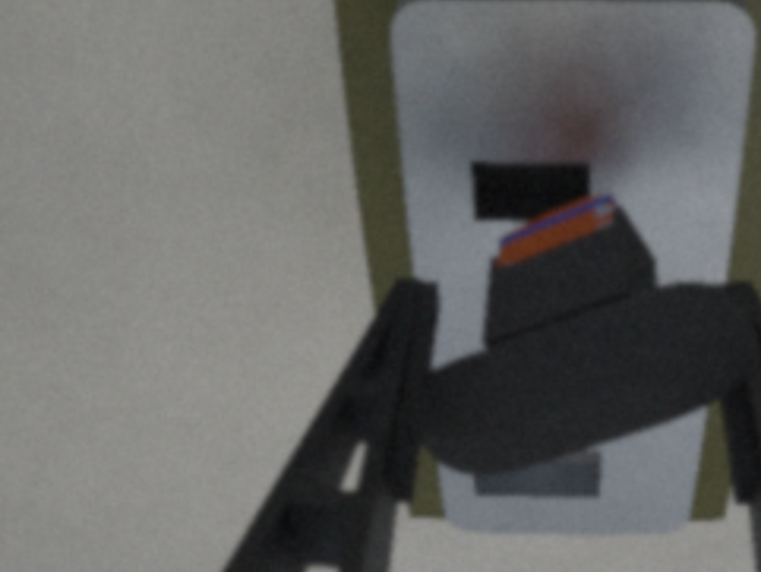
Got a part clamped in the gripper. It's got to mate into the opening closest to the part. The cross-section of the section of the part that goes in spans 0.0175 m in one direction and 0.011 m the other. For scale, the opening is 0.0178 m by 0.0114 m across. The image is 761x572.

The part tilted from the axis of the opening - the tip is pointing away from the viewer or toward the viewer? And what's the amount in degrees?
0°
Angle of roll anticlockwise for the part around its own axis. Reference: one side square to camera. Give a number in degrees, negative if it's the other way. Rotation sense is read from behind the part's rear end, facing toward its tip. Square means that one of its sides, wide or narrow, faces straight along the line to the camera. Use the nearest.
28
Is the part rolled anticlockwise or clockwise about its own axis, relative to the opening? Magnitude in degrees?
28° anticlockwise
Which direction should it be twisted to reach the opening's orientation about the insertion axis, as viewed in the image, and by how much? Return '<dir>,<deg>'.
clockwise,28
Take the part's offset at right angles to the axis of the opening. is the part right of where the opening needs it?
yes
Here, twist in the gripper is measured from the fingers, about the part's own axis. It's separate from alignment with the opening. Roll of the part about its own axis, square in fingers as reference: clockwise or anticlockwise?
Anticlockwise
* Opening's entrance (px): (531, 193)
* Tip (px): (572, 218)
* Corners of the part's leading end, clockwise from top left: (541, 216), (589, 196), (604, 220), (557, 239)
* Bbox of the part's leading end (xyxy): [541, 196, 604, 239]
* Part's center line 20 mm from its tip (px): (572, 314)
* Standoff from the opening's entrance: 5.9 mm
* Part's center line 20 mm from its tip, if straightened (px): (572, 314)
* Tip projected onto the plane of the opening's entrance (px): (572, 193)
